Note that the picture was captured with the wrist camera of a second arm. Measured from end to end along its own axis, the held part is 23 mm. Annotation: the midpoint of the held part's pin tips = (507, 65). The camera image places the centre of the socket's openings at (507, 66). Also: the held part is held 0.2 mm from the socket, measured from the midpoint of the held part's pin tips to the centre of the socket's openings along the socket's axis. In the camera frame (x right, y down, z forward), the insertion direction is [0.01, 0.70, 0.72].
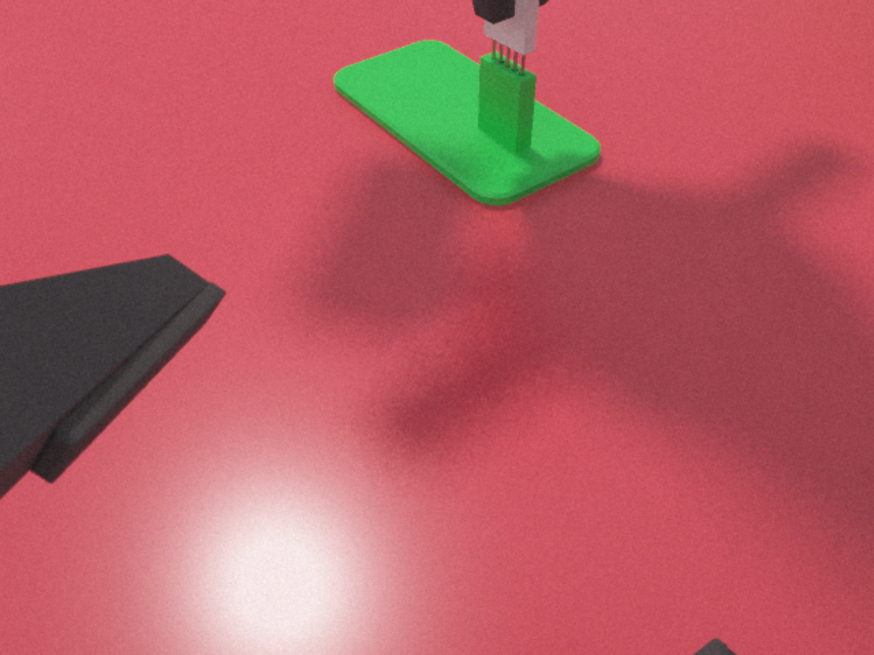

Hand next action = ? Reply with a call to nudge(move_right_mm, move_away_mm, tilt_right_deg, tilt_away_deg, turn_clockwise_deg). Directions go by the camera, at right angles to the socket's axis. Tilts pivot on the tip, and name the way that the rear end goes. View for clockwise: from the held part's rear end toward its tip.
nudge(0.1, -0.1, 0, 0, 3)

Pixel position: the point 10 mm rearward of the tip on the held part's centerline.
(510, 24)

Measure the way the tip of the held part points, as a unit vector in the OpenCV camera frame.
[0.01, 0.70, 0.72]

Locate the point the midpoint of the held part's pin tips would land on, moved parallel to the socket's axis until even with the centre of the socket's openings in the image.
(507, 65)

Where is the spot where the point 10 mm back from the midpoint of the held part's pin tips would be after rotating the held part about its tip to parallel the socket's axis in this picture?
(510, 24)

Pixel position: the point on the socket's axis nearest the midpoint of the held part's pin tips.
(508, 65)
